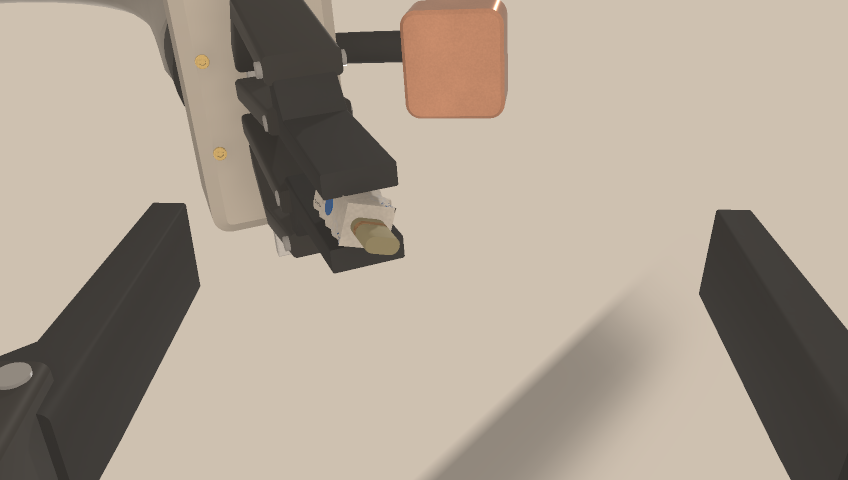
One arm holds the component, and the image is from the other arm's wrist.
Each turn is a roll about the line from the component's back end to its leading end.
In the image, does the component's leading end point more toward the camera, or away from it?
Toward

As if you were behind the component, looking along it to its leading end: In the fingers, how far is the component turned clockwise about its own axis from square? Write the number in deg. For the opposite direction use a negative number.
-19

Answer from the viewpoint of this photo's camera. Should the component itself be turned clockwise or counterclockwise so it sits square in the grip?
Counterclockwise
